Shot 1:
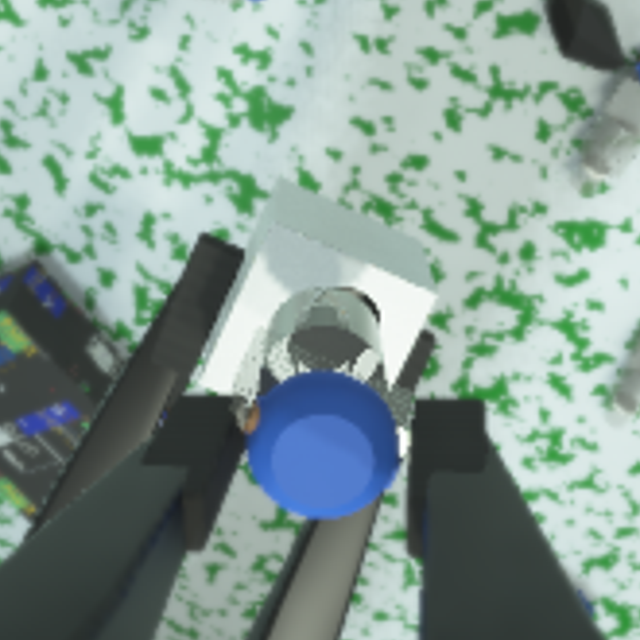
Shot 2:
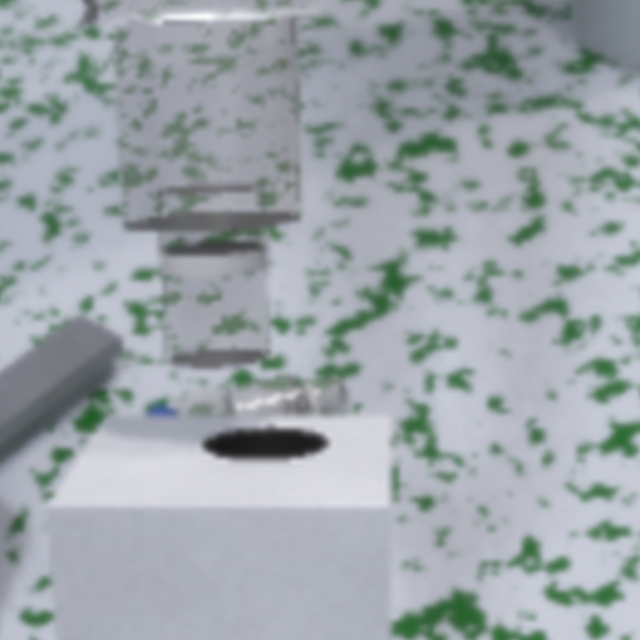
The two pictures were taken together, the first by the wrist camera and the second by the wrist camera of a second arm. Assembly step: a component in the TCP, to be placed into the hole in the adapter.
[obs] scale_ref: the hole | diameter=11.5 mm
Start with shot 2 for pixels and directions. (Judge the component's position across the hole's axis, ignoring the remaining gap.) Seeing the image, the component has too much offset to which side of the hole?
The left

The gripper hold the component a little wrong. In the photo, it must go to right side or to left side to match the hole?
Right side

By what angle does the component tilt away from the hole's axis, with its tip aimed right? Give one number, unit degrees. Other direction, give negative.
1

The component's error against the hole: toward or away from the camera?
Away

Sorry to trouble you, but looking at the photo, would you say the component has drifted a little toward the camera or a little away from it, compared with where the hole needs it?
away
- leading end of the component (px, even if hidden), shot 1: (323, 318)
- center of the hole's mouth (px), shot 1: (343, 322)
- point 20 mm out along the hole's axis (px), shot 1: (346, 366)
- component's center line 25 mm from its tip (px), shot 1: (322, 370)
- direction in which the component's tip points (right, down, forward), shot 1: [-0.14, -0.28, 0.95]
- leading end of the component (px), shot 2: (218, 358)
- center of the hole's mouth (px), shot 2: (265, 443)
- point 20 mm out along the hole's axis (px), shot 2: (261, 233)
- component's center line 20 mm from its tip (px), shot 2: (209, 146)
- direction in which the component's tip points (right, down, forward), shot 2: [0.02, 0.95, 0.30]
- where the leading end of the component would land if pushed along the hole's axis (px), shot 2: (221, 438)
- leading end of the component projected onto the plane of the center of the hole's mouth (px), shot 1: (322, 302)

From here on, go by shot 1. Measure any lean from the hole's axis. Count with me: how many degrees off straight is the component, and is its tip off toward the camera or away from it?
2 degrees, away from the camera.

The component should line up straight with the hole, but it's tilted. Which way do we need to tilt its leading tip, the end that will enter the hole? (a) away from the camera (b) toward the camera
b

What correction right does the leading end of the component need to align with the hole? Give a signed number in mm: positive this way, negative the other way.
3

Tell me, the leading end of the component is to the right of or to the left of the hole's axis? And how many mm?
left, 3 mm

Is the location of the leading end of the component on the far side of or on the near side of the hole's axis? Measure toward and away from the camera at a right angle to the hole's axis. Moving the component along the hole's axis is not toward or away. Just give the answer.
near side

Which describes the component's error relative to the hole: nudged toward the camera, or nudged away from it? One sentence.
It's nudged toward the camera.
